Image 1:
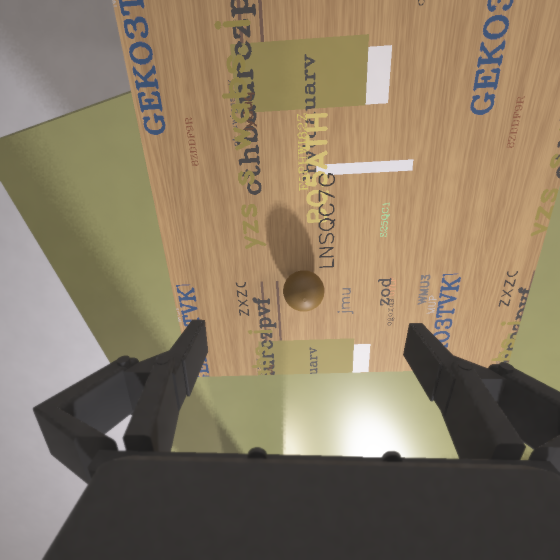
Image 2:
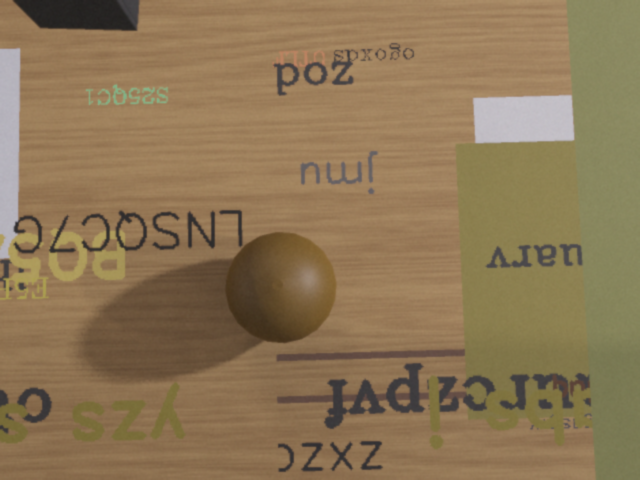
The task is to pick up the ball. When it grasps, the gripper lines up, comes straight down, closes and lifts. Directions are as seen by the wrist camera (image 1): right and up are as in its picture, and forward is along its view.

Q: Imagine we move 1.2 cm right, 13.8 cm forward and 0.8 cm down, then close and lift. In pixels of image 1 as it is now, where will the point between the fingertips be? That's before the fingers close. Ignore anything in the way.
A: [305, 317]

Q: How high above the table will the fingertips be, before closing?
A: 1.9 cm

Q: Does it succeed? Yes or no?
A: No
